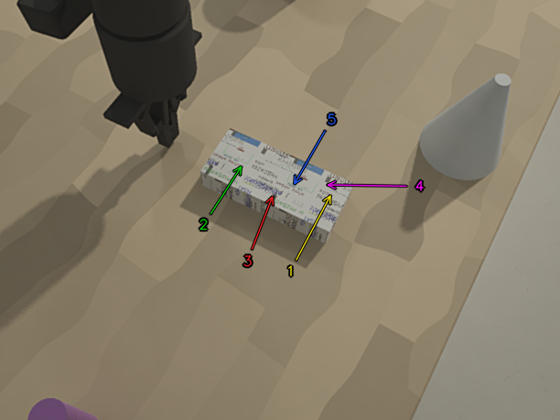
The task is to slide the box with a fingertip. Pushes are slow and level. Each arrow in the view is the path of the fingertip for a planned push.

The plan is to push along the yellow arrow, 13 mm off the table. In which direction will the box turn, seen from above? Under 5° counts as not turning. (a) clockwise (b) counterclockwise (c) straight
b

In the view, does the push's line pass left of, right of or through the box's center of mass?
Right of it

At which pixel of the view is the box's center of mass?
(276, 184)
